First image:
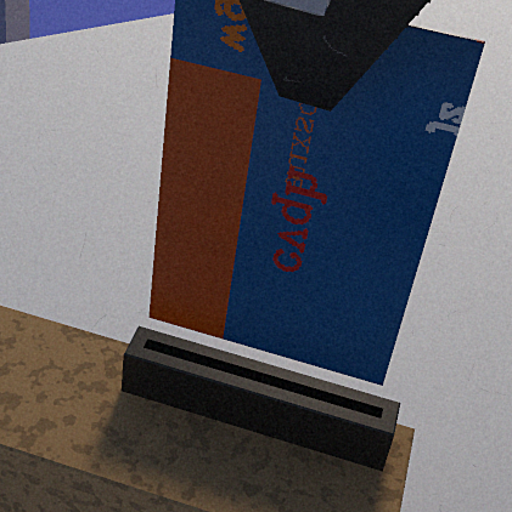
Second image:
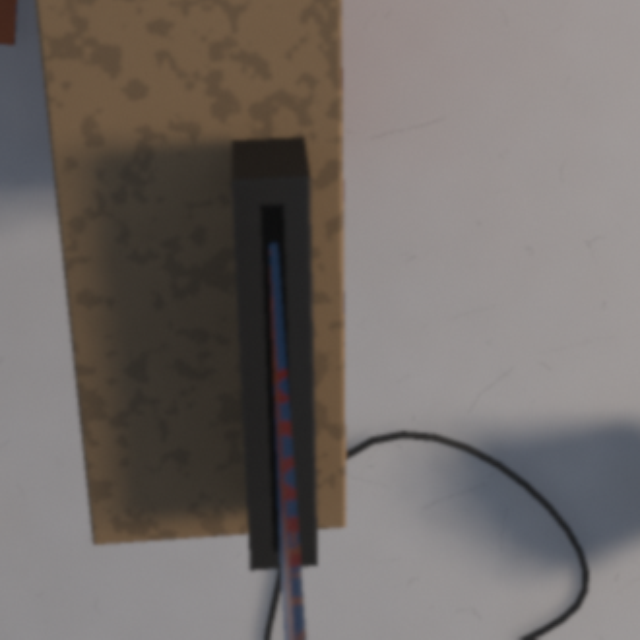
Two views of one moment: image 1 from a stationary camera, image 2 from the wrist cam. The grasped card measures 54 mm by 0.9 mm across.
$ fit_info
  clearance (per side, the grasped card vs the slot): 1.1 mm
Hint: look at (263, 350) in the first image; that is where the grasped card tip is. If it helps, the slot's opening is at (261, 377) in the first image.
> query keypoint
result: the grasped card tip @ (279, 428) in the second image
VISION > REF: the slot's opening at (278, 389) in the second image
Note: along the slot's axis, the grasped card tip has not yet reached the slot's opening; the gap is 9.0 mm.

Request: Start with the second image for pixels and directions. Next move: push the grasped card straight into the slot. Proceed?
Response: Yes. It's lined up and straight, so push it straight in.
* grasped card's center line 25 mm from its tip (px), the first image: (278, 267)
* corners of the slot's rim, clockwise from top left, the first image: (147, 338), (383, 408), (381, 418), (143, 347)
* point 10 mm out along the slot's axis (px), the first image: (266, 347)
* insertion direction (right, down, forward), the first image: [-0.09, 0.79, 0.60]
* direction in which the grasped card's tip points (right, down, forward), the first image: [-0.09, 0.79, 0.60]
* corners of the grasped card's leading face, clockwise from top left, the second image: (269, 253), (277, 252), (288, 583), (281, 584)
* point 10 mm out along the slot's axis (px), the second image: (281, 437)
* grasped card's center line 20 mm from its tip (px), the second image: (286, 545)
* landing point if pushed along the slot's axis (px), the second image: (277, 385)
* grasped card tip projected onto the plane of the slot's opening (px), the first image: (258, 377)
